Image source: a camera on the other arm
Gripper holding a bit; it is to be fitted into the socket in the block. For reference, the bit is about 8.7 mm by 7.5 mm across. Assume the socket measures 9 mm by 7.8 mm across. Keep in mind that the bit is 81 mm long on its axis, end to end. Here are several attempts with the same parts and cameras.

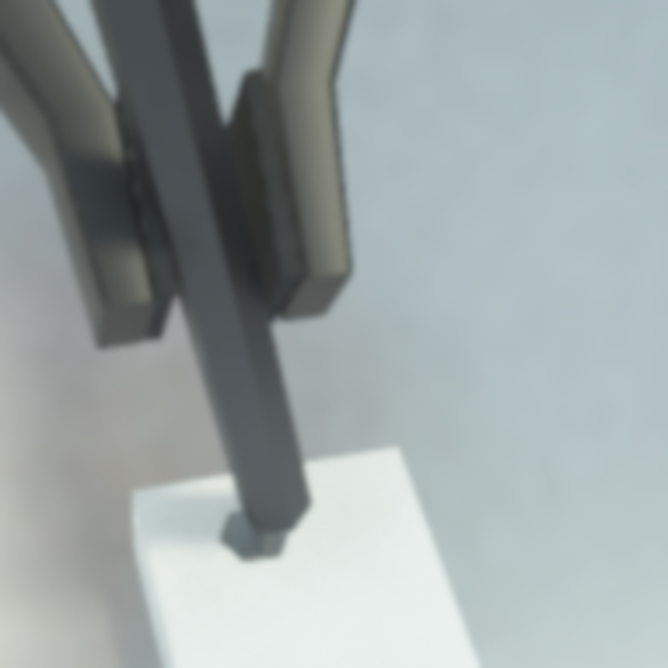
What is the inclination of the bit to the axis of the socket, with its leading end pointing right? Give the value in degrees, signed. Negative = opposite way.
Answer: 11.7
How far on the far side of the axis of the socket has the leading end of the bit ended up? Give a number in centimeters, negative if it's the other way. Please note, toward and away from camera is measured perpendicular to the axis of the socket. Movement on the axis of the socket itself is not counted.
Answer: 0.23
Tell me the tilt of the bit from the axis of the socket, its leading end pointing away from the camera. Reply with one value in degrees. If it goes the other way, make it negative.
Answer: 1.9
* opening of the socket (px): [255, 534]
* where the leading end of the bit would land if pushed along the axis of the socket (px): [276, 520]
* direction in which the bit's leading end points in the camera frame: [0.16, 0.53, 0.83]

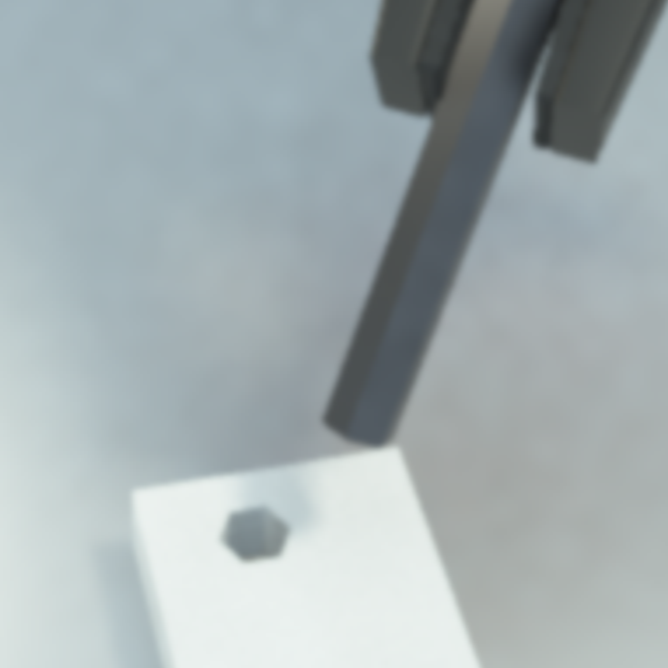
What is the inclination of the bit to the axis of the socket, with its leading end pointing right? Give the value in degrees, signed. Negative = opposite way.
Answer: -13.5
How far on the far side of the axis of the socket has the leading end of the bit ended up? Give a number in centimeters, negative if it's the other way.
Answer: 0.31
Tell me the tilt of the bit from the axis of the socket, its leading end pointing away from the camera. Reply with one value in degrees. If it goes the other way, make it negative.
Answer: -30.8
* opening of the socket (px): [255, 534]
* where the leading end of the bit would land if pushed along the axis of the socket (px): [343, 522]
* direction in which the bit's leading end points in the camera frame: [-0.32, 0.85, 0.42]

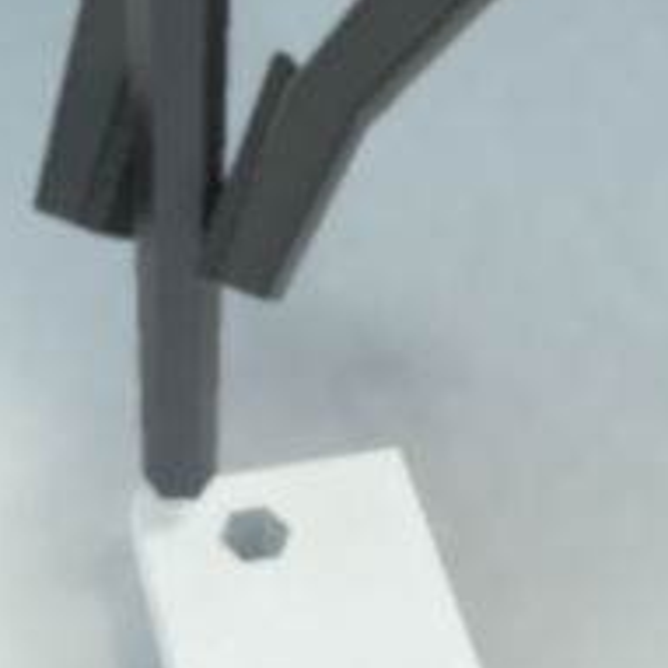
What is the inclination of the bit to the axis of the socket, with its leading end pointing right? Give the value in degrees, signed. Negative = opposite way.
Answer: 0.0
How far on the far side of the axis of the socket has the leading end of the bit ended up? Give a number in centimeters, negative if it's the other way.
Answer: 0.33
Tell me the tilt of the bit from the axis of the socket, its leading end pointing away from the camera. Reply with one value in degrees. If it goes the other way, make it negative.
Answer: 0.0
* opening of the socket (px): [255, 534]
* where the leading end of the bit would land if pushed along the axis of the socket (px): [179, 509]
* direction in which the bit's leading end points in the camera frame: [-0.04, 0.56, 0.83]

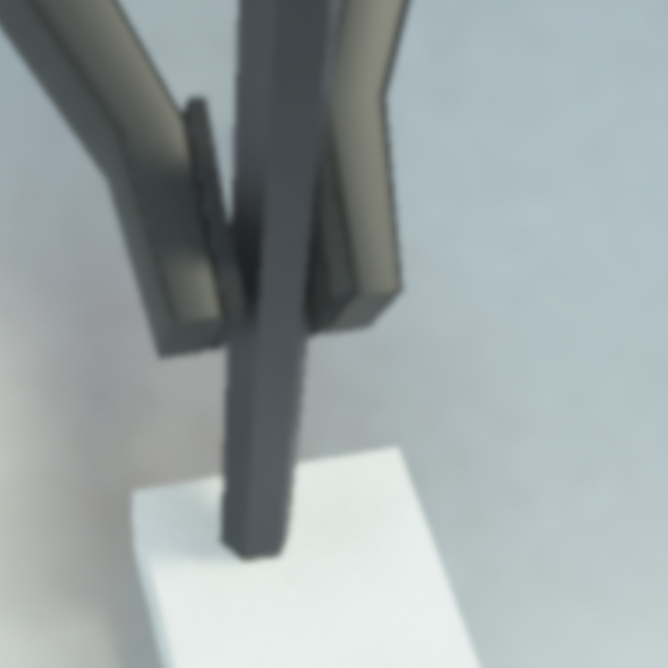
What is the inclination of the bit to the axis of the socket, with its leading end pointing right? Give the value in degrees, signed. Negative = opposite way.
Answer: 0.0
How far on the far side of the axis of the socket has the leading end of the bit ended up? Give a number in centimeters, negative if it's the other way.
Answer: -0.01
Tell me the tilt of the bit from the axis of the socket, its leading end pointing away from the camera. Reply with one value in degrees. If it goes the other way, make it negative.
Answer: 0.0
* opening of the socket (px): [255, 534]
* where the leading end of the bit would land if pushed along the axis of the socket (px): [255, 535]
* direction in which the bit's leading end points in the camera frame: [-0.04, 0.56, 0.83]

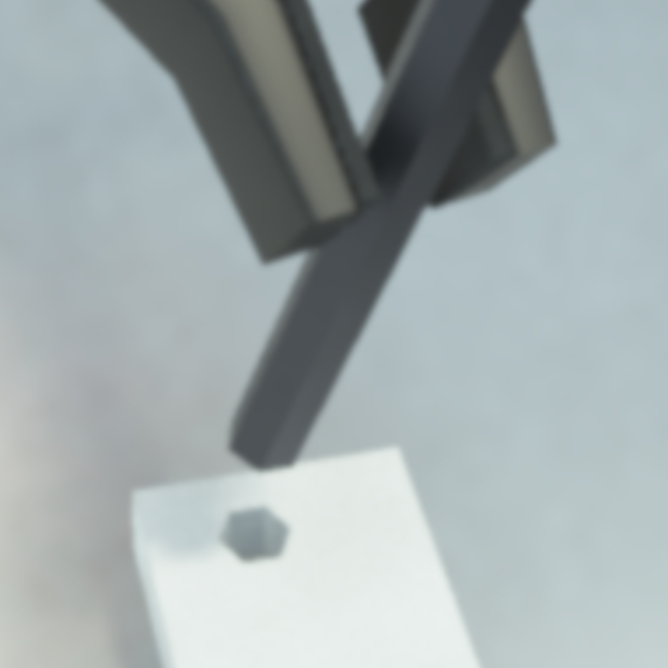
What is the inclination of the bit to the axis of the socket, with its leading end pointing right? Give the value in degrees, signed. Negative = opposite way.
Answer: -15.7
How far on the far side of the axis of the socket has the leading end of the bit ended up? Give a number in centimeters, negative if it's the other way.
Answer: -0.01
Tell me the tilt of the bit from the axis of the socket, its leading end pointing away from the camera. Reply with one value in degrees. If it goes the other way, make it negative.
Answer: -4.3
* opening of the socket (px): [255, 534]
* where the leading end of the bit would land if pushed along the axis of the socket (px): [254, 535]
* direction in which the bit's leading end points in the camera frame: [-0.31, 0.58, 0.75]

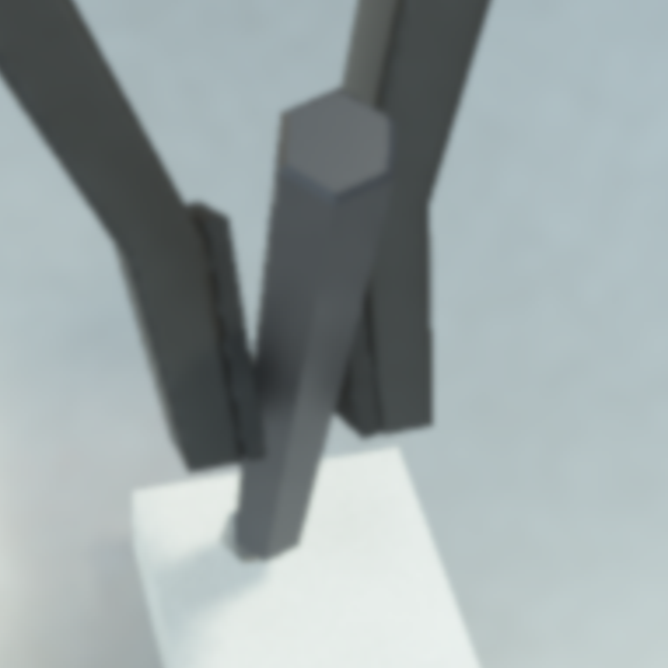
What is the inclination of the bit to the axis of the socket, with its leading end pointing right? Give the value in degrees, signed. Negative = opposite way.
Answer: -1.8
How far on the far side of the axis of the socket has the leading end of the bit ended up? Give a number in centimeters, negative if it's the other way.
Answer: -0.39
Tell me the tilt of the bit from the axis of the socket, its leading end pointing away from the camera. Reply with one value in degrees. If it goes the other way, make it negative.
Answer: 18.5
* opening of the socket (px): [255, 534]
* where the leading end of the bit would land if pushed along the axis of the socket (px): [264, 562]
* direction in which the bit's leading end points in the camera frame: [-0.05, 0.26, 0.96]

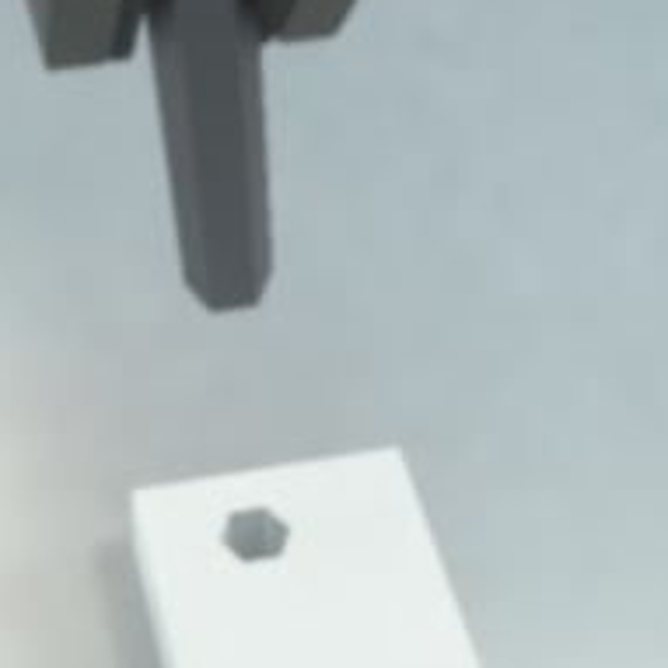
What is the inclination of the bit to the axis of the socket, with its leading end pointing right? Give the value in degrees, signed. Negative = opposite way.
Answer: 4.2
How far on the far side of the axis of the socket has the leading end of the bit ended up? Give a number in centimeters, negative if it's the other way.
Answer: -0.21
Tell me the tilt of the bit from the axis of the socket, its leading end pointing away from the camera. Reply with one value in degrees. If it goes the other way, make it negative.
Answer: 10.8
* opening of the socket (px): [255, 534]
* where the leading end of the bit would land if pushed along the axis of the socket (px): [220, 546]
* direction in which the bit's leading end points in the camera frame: [0.04, 0.39, 0.92]

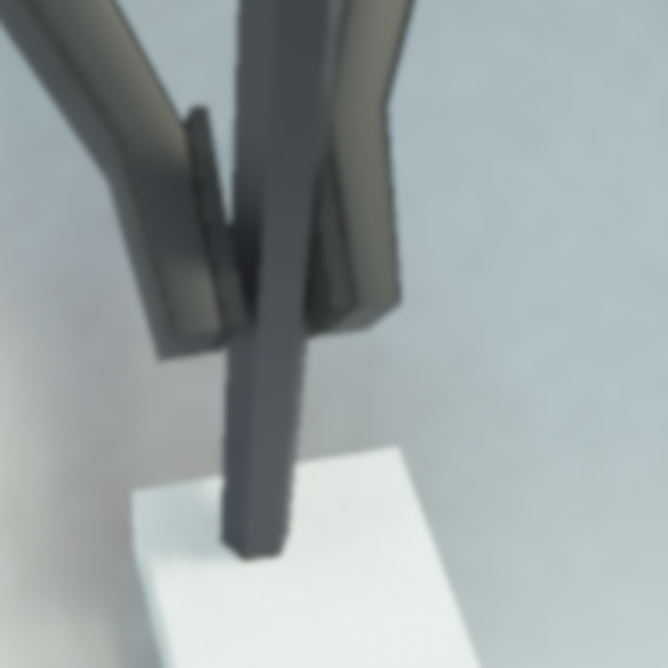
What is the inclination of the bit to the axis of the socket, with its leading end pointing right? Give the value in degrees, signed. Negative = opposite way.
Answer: 0.0
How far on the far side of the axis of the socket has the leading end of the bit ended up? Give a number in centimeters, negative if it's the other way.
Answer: 0.00
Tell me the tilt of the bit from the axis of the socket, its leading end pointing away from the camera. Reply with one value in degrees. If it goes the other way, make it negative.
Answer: 0.0
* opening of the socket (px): [255, 534]
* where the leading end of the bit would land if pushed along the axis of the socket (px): [255, 534]
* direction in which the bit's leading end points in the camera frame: [-0.04, 0.56, 0.83]
